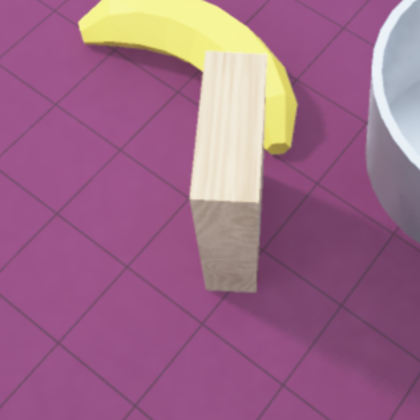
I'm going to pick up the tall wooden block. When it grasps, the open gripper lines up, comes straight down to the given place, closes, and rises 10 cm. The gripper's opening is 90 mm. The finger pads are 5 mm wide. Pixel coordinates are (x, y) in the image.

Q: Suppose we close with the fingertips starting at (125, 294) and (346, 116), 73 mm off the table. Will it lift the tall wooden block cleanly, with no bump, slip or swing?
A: No.
